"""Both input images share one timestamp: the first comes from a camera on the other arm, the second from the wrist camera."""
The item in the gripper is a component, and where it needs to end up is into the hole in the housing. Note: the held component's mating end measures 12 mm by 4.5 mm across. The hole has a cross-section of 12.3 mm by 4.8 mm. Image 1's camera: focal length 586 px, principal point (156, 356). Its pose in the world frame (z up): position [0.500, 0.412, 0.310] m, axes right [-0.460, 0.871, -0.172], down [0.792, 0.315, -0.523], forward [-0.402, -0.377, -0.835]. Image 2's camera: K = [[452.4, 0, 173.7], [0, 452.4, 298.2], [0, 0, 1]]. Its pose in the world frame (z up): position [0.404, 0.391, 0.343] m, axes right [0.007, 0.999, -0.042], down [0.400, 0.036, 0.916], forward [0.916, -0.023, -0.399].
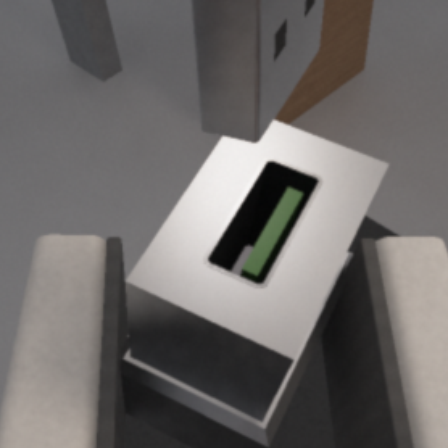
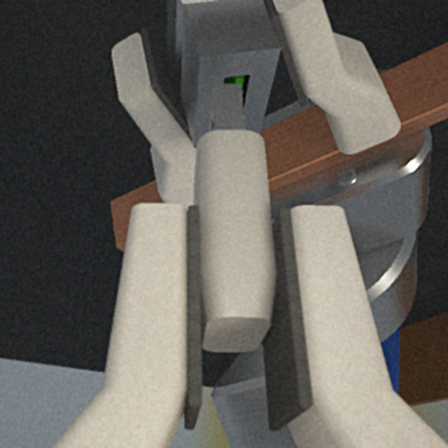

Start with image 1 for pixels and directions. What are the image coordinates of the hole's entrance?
(265, 218)

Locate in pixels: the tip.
(262, 90)

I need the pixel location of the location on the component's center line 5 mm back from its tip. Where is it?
(263, 23)

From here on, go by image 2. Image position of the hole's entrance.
(232, 103)

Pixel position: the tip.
(223, 112)

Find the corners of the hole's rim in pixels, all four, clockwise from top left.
(223, 77), (250, 74), (240, 126), (217, 129)

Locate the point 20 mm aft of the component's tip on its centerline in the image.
(228, 208)

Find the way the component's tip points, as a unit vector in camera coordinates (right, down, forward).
[0.01, -0.91, 0.42]

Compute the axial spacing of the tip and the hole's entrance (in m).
0.0071

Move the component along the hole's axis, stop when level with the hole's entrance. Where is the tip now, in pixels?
(215, 83)

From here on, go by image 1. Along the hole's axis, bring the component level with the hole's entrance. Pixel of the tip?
(247, 160)

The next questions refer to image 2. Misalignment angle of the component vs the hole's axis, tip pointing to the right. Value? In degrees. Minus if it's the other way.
+9

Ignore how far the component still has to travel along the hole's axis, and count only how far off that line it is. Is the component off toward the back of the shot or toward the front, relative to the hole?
Toward the front

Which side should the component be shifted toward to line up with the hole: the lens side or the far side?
the far side

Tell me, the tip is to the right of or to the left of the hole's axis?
Left

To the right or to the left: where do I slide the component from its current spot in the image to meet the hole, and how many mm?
To the right, 2.0 mm

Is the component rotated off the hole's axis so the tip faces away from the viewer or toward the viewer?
Away

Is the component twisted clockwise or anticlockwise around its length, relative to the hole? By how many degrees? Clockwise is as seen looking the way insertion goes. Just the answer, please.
0°
